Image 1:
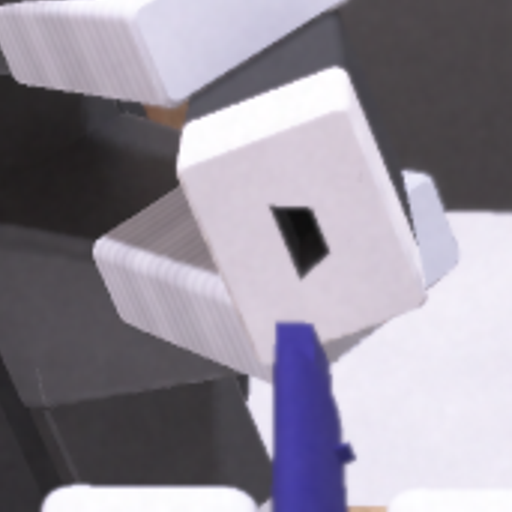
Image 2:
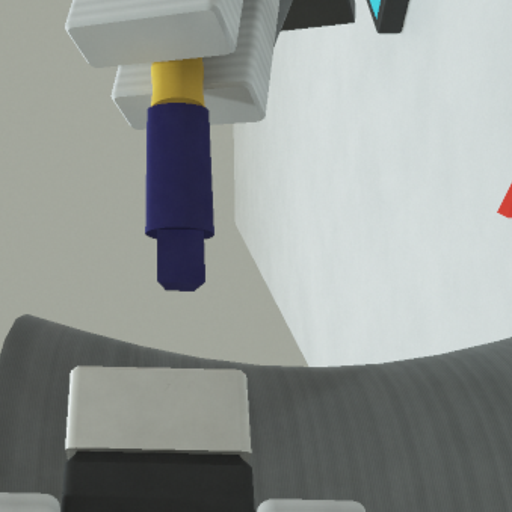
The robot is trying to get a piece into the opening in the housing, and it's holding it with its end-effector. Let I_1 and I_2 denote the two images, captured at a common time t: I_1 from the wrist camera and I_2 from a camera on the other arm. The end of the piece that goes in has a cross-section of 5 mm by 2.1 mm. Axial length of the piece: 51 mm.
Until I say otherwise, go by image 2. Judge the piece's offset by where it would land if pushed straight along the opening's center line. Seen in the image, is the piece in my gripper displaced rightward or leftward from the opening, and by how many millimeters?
Rightward, 2.4 mm
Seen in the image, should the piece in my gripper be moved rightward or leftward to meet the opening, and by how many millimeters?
Leftward, 2.4 mm
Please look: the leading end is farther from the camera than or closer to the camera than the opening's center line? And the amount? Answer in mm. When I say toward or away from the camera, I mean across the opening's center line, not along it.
closer, 0.8 mm
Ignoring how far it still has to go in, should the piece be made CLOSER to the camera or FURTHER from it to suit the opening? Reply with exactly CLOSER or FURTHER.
FURTHER
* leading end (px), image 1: [305, 349]
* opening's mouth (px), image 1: [302, 236]
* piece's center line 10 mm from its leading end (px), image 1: [309, 441]
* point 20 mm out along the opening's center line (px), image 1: [308, 394]
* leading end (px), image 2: [180, 287]
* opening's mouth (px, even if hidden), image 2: [156, 389]
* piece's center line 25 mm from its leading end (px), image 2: [177, 98]
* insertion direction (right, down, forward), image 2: [-0.02, 0.82, -0.57]
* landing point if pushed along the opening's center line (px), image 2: [182, 386]
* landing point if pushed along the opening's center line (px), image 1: [303, 272]
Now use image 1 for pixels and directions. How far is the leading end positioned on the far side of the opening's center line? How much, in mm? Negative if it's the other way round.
2.6
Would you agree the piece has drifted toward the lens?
No
